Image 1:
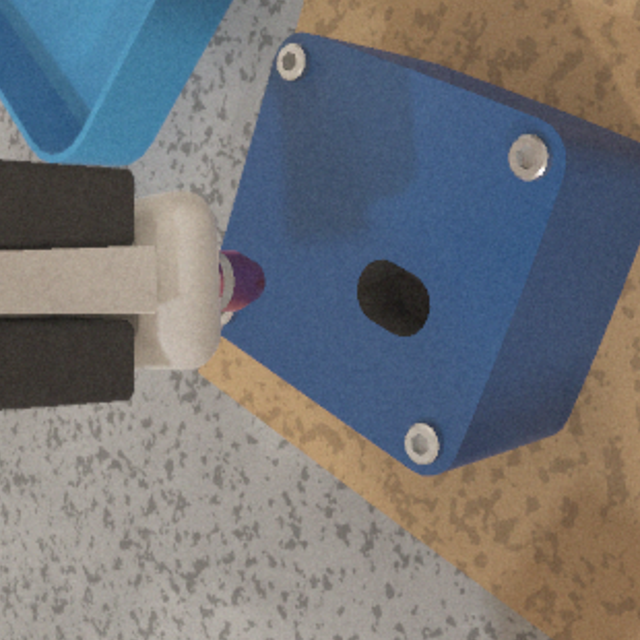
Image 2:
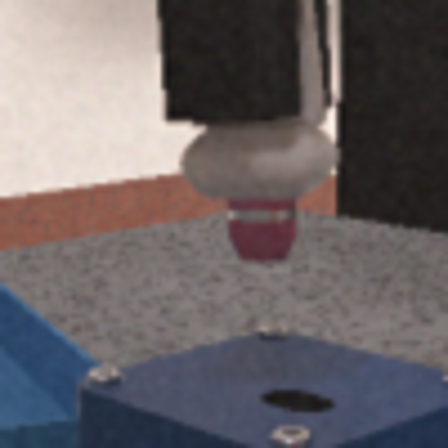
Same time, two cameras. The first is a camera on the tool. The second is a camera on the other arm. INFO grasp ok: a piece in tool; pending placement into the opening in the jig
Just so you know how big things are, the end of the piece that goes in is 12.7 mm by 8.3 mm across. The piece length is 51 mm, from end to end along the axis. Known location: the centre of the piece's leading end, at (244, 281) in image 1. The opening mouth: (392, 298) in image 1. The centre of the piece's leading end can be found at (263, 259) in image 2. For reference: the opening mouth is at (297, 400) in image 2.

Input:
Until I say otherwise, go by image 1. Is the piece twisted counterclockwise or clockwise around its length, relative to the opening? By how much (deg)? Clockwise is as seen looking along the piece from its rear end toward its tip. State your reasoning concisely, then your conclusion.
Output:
Across its tip, its midline runs from (243, 261) to (245, 301)
Matched to the opening, that would run from (249, 263) to (239, 299)
So it's rolled about 27° counterclockwise
Answer: 27 deg counterclockwise
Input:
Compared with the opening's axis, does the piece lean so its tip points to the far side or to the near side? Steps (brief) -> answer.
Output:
Tip at (244, 281)
30 mm back along its center line: (63, 284)
If it were straight, that would be at (69, 289)
The difference has a component of 5.1 px to the far side
At about 4.59 px/mm, that's 5.1 / 4.59 = 1.1 mm
Its rear end leans asin(1.1 / 30) = 2° that way, so its tip points to the near side
Answer: Near side
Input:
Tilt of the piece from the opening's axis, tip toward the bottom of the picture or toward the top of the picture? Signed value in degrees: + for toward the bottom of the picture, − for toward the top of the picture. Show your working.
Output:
Tip at (244, 281)
30 mm back along its center line: (63, 284)
If it were straight, that would be at (69, 289)
The difference has a component of 5.0 px toward the top of the picture
At about 8.17 px/mm, that's 5.0 / 8.17 = 0.6 mm
Its rear end leans asin(0.6 / 30) = 1° that way, so its tip points toward the bottom of the picture
Answer: 1
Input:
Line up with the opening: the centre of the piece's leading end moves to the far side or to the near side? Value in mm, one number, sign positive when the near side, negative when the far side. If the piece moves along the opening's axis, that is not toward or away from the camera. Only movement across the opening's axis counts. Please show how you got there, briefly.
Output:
Image 1: tip at (244, 281), opening at (392, 298)
Image 2: tip at (263, 259), opening at (297, 400)
Let g be the gap along the axis, d the offset away from image 1's camera, and s the offset downward in image 1
s ≈ -3.7 mm
In image 1 it looks 20.7 mm out along the axis: 0.6 g + 0.8 d + 0.02 s = 20.7
In image 2 it looks 25.1 mm out along the axis: 0.95 g + 0.08 d - 0.29 s = 25.1
Solving: g = 24.7 mm, d = 7.5 mm
Answer: 7.5
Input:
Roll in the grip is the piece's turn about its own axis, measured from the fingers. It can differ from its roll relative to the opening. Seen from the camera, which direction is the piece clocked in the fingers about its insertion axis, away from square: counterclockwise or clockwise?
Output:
counterclockwise
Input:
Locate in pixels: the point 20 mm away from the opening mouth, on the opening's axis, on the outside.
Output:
(307, 304)
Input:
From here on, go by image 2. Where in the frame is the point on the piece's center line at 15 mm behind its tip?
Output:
(260, 177)
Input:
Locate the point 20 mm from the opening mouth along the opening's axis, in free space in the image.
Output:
(298, 291)
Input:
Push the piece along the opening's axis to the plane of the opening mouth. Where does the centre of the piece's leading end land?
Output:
(262, 390)
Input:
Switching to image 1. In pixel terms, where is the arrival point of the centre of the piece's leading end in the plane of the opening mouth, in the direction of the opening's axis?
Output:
(353, 276)
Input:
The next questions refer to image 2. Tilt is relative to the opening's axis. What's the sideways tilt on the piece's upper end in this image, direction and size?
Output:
Left, 2°
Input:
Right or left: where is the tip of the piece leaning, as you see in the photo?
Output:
right
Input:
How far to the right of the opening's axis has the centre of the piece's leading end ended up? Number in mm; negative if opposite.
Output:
-6.2
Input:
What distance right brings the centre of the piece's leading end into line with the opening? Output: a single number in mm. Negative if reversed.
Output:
6.2
